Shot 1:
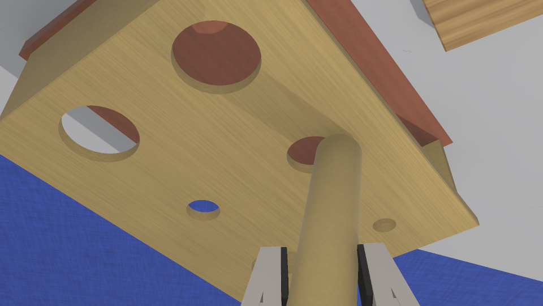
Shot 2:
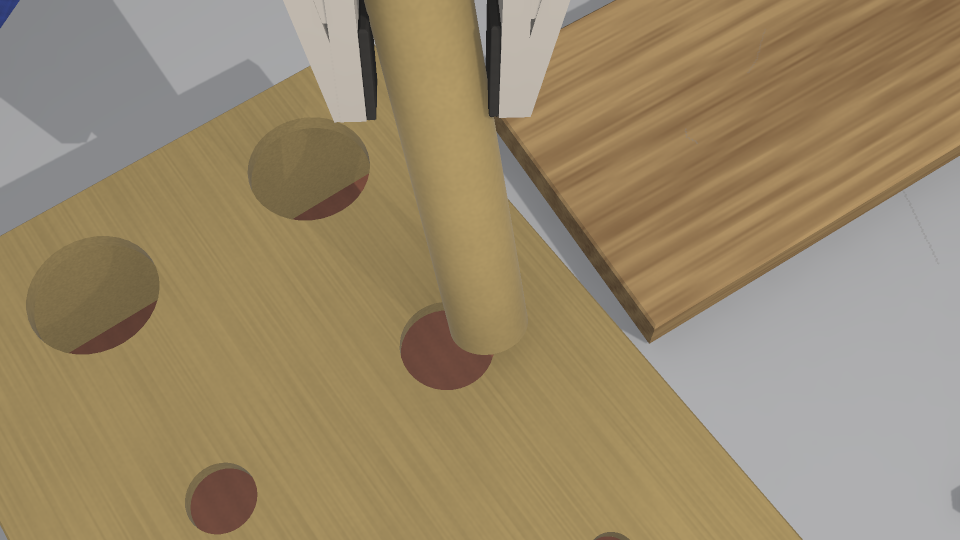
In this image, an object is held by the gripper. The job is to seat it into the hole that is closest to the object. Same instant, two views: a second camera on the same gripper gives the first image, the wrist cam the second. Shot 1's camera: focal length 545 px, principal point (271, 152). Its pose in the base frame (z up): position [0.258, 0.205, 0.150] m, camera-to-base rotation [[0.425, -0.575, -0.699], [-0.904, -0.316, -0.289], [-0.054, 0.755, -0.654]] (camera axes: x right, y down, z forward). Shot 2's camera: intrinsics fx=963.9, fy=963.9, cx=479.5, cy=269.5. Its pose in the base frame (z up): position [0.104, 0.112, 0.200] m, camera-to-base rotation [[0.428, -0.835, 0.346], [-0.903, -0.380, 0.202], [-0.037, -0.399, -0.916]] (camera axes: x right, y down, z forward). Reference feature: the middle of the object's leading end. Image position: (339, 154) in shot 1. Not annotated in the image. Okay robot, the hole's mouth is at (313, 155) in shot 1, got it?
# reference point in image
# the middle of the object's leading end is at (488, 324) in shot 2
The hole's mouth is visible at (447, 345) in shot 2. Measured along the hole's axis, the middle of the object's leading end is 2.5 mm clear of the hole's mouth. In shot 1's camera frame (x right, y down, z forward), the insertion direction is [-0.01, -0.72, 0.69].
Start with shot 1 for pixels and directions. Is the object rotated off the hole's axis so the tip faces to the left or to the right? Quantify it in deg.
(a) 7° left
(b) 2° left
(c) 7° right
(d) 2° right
c
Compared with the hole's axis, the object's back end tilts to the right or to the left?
Left
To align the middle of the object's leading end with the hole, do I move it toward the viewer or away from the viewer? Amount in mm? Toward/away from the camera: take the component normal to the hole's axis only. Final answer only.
Away, 1.9 mm
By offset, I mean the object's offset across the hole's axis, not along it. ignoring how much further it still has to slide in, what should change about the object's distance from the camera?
make it farther
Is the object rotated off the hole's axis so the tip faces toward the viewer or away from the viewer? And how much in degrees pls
Away, 19°
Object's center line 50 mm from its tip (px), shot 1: (326, 265)
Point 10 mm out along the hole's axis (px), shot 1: (315, 180)
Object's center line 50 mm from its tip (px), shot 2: (437, 83)
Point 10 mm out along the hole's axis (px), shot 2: (446, 322)
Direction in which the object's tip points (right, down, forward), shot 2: [0.15, 0.69, 0.71]
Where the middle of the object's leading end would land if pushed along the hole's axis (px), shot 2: (488, 329)
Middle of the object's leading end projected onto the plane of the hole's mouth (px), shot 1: (338, 148)
